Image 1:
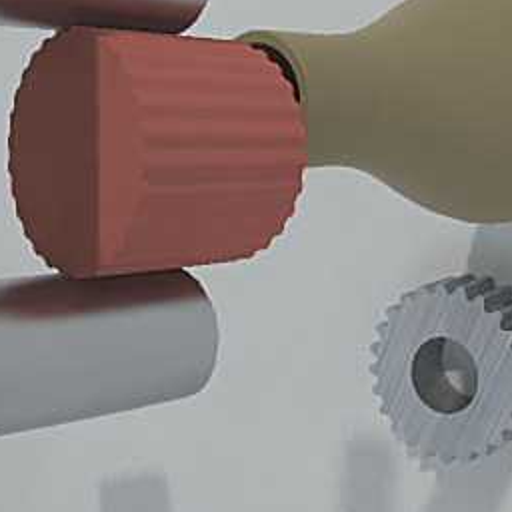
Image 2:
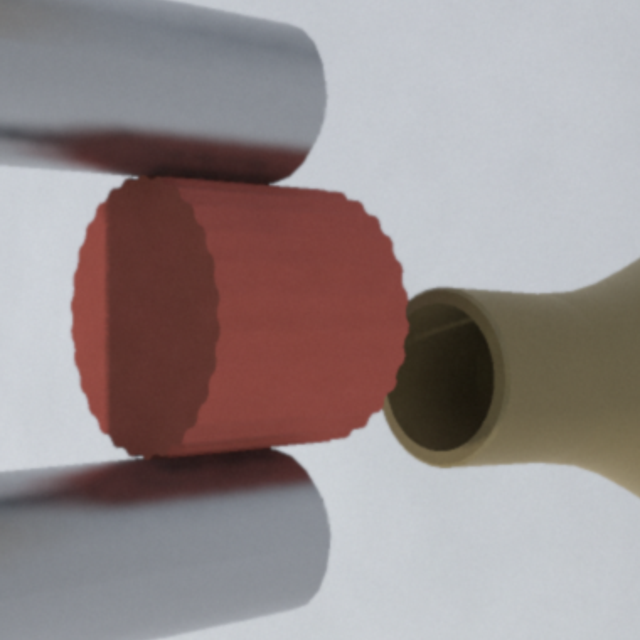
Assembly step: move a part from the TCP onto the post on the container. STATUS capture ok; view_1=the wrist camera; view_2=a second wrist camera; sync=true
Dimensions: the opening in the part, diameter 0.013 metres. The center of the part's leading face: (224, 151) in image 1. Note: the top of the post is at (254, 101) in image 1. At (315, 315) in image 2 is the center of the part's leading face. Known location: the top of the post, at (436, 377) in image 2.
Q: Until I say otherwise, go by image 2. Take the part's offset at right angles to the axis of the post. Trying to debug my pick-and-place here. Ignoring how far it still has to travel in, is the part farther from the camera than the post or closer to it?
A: Farther

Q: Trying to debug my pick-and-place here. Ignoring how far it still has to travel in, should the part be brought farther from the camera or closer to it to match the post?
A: Closer

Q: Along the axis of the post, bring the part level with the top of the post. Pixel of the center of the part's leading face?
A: (400, 319)

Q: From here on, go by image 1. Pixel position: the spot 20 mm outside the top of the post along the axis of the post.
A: (62, 104)

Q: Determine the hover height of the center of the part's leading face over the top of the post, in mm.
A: 7.7 mm

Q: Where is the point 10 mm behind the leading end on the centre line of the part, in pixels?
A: (117, 151)

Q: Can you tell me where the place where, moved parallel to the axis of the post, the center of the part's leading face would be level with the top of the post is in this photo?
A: (289, 146)

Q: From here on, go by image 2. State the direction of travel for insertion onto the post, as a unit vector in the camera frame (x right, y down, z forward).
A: [0.86, 0.04, 0.51]

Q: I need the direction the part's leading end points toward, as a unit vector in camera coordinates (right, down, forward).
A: [0.84, 0.00, 0.55]

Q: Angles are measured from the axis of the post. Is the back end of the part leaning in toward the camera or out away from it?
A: toward

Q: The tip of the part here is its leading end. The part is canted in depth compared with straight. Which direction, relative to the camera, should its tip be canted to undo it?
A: Toward the camera

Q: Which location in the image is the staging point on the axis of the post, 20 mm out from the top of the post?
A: (185, 374)

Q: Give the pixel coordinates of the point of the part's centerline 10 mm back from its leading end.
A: (193, 316)
